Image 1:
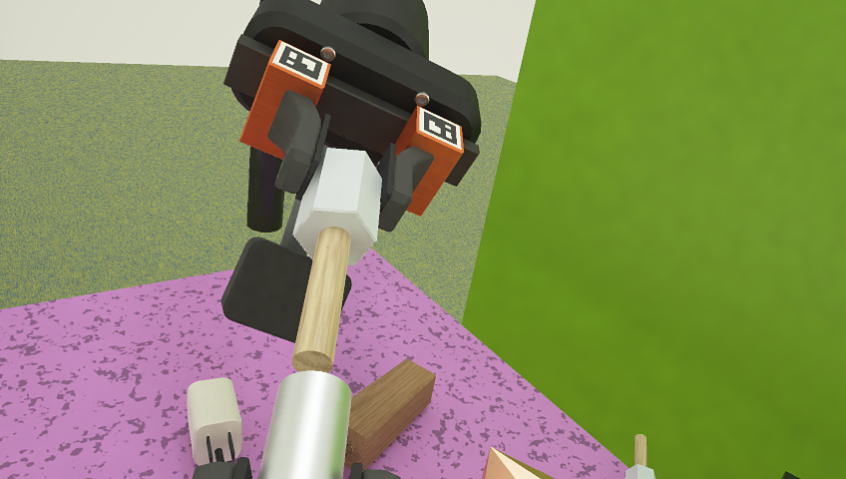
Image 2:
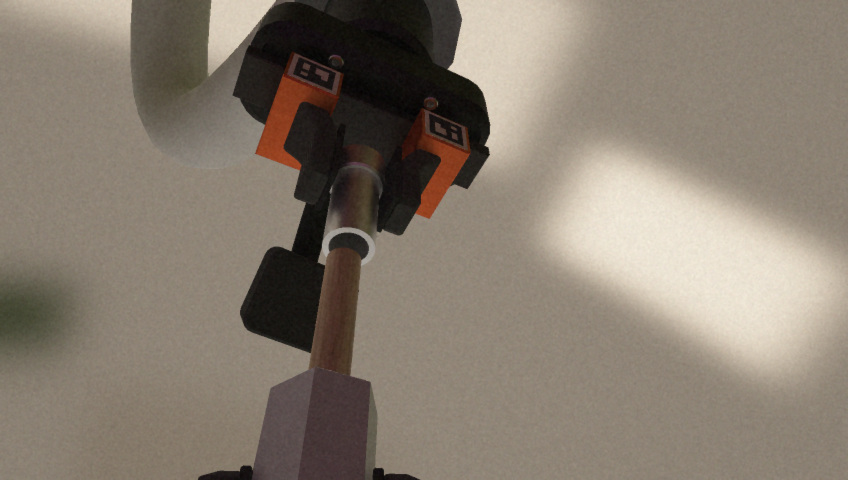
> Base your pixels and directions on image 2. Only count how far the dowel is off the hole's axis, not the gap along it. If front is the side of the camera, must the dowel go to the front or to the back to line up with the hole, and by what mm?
To the back, 5 mm.

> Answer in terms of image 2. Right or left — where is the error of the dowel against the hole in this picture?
Left
